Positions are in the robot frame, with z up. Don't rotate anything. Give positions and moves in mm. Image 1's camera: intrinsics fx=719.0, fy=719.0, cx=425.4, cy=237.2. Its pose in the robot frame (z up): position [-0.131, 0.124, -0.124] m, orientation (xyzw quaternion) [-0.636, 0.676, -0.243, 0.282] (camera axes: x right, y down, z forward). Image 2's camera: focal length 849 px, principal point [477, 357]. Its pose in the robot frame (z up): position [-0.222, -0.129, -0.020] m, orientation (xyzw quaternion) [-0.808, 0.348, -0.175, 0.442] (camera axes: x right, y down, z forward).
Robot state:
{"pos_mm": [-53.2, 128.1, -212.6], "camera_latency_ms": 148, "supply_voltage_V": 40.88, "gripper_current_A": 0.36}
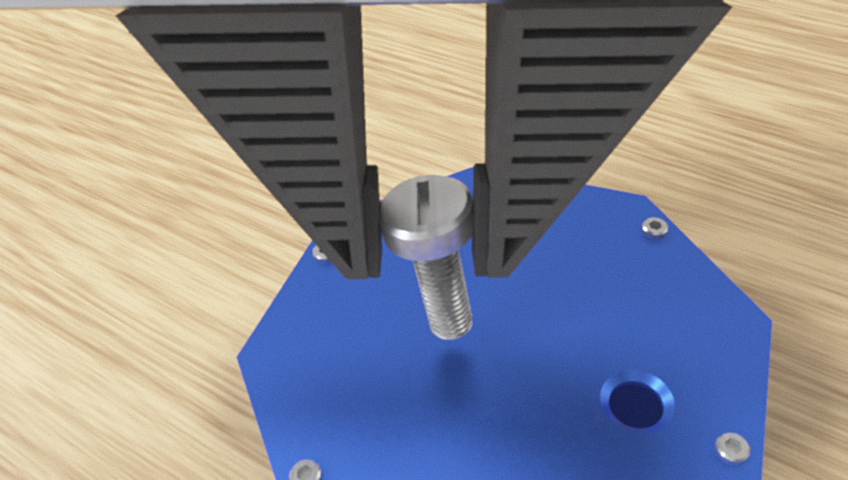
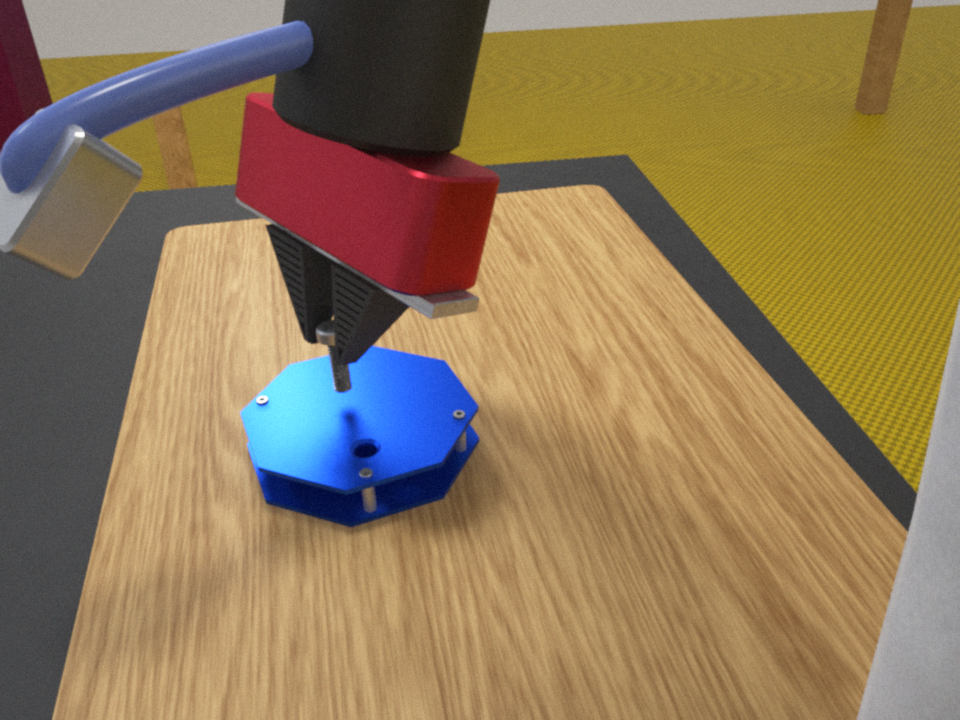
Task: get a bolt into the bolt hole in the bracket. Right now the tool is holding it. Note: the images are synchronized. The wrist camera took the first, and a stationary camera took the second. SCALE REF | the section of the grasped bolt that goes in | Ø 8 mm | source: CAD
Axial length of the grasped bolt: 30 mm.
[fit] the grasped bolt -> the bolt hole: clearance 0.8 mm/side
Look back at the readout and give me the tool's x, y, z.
[-53.2, 128.1, -212.6]

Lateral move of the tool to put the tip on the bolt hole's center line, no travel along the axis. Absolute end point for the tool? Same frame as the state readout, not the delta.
[-67.7, 96.5, -212.6]
